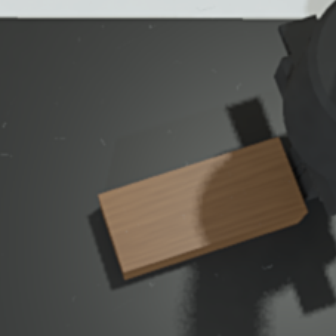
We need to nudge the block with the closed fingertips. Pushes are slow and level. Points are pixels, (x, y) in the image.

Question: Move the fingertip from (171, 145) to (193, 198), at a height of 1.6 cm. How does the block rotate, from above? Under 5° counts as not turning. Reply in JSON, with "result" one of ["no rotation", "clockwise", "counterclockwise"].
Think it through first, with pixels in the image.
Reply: In the image, it goes mostly down.
The center of mass is at (200, 209).
The push's line passes through the center of mass.
Pushing down, through the center of mass, slides it with almost no turn.
Answer: {"result": "no rotation"}
